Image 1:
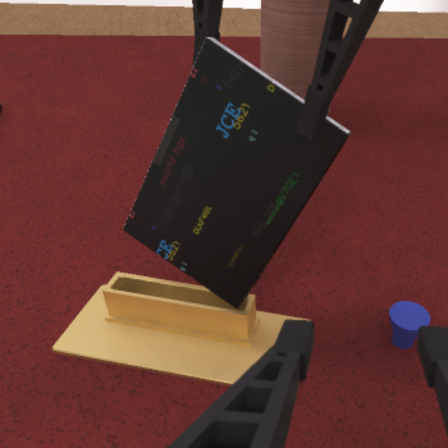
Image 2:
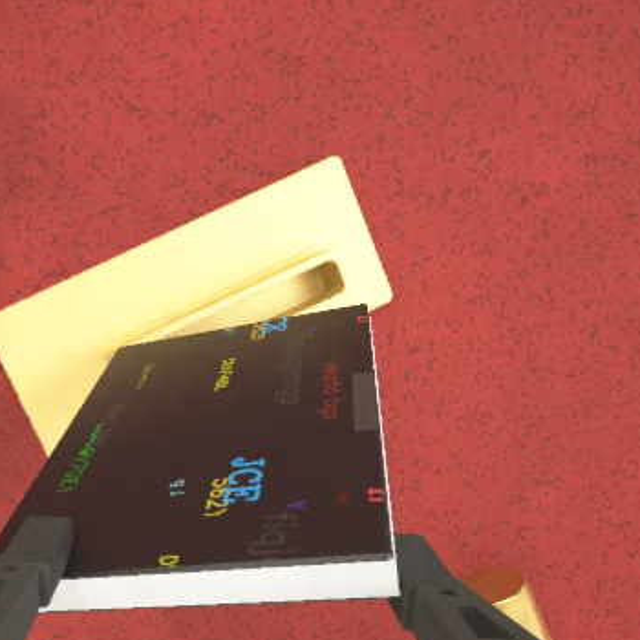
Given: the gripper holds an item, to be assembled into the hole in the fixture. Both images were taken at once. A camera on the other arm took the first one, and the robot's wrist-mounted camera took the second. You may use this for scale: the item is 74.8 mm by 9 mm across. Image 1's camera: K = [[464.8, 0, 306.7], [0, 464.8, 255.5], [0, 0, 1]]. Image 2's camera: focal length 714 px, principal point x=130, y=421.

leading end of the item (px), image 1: x=183, y=267
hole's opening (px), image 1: x=179, y=292
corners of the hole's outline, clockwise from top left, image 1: x=119, y=275, x=249, y=297, x=243, y=311, x=109, y=288
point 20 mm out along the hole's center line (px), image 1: x=175, y=265
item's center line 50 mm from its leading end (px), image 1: x=223, y=192
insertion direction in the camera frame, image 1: [-0.06, 0.79, 0.62]
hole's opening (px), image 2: x=231, y=325
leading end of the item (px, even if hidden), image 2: x=237, y=339
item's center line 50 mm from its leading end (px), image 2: x=213, y=422
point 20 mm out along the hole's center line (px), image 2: x=245, y=326
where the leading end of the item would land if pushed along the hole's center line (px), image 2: x=226, y=337
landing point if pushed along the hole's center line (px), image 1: x=186, y=290
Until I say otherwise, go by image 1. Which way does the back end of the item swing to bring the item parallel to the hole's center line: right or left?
left
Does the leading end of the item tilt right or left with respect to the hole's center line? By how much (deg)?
left, 28°
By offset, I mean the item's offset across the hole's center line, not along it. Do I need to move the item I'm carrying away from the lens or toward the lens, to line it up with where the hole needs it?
I need to move it toward the lens.
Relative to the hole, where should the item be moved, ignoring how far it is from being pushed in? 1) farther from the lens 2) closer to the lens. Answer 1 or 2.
2
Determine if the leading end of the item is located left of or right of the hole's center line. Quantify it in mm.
right, 4.0 mm
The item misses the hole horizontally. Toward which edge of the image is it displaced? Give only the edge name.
right
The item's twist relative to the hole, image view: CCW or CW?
CW
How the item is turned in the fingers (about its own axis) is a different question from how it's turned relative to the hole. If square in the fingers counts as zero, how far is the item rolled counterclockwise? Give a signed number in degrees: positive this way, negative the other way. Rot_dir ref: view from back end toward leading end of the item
15
